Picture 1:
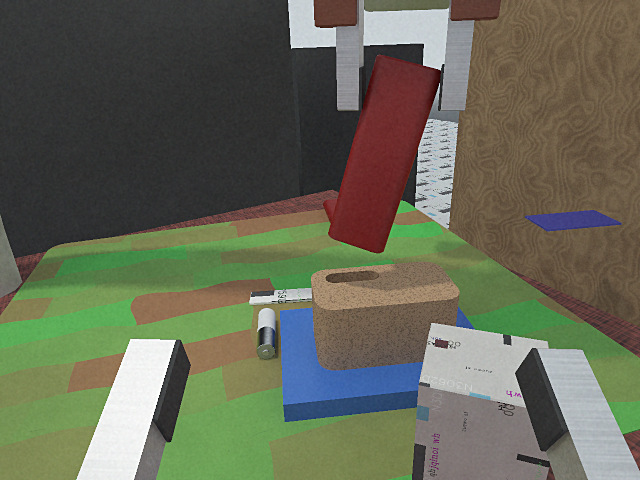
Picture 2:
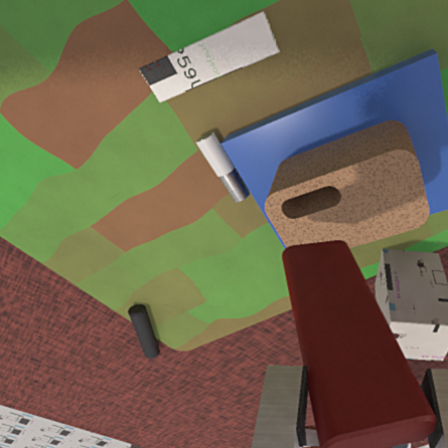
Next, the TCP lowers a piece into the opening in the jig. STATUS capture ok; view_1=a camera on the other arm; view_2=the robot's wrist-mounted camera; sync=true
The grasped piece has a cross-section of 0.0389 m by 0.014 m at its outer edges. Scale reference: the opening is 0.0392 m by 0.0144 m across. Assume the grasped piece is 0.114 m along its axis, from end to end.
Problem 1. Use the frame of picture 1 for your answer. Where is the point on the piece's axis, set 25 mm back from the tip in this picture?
(365, 208)
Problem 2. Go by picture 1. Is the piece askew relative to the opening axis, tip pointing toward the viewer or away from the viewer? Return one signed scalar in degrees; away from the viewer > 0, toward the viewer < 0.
-3
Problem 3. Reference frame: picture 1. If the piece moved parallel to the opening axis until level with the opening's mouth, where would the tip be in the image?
(355, 286)
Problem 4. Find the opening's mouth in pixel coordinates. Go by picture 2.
(310, 203)
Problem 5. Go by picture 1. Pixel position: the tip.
(355, 243)
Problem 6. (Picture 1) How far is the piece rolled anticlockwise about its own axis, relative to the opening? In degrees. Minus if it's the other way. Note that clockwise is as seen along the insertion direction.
-22
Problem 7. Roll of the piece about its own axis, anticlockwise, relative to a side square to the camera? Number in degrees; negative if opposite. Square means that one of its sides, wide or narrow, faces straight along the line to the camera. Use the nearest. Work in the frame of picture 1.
-5
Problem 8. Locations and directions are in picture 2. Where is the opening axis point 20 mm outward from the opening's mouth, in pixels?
(307, 220)
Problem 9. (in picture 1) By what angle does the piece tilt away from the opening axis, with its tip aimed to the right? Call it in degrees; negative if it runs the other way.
-16
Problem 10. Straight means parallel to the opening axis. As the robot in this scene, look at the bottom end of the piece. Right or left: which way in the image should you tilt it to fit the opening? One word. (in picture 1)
right
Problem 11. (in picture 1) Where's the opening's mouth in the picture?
(352, 276)
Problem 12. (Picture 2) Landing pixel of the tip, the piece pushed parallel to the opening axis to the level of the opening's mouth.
(319, 220)
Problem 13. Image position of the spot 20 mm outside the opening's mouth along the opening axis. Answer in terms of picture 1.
(352, 251)
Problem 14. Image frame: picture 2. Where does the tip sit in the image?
(315, 252)
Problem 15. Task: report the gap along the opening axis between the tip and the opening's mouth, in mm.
32.6
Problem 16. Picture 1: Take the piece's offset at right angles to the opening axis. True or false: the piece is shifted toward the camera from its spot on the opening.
True
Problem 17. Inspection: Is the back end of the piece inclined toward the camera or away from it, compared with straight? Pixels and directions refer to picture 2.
The back end is inclined 8° toward the camera.
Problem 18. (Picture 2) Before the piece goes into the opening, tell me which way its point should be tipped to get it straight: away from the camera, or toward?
Toward
